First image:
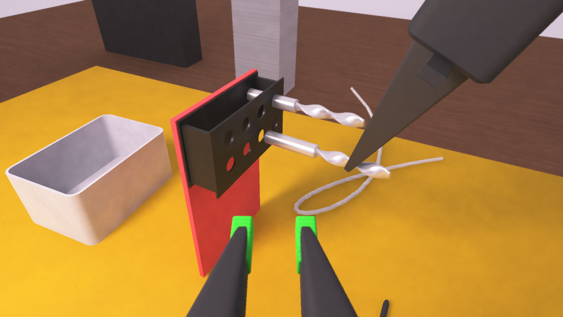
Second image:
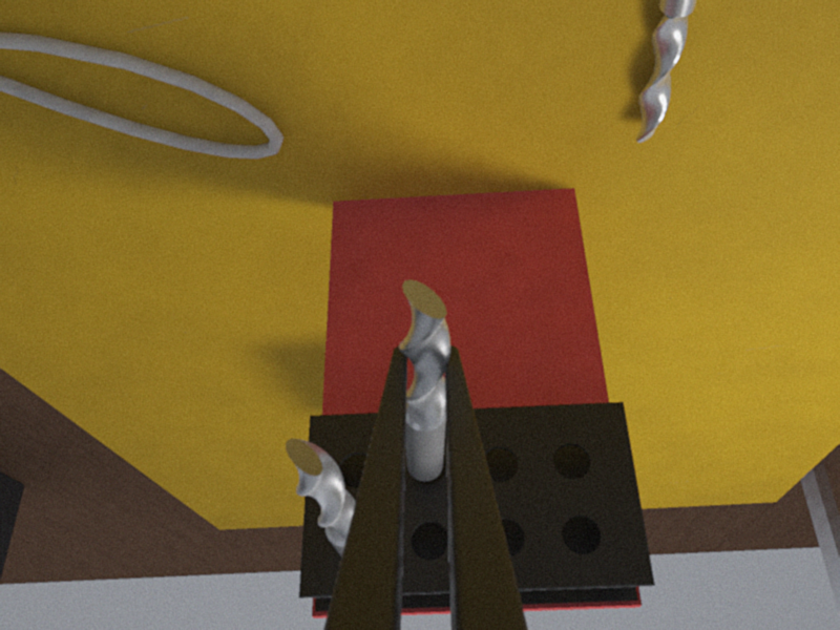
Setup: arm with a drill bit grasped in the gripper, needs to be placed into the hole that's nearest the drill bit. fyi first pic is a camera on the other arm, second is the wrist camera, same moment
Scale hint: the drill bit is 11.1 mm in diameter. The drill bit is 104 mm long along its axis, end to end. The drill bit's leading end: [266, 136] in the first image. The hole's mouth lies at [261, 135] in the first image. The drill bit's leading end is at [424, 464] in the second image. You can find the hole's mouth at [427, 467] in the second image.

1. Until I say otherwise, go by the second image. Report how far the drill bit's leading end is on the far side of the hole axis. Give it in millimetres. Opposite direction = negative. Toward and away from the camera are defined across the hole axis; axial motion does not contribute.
-1
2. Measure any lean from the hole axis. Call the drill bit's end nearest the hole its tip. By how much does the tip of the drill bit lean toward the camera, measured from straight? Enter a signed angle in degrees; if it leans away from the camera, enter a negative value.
-2°
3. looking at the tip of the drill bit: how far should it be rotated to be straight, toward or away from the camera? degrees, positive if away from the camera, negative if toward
-2°
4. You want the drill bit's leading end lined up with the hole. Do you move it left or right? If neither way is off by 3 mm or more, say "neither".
neither
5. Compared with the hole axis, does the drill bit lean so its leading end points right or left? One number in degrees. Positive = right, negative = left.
-3
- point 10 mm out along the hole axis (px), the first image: [272, 139]
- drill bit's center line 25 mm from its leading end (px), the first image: [293, 144]
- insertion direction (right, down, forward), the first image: [-0.89, -0.29, 0.36]
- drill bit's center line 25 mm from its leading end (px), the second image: [424, 437]
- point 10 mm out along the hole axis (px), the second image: [426, 456]
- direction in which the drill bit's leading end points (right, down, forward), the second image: [0.00, 0.49, 0.87]
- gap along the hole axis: 4 mm
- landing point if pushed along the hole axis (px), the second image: [425, 469]
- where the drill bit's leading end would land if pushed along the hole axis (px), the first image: [262, 134]
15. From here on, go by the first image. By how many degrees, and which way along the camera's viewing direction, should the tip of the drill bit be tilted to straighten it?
3° toward the camera
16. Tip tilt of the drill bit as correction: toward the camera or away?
As correction, the tip should be tilted 3° toward the camera.
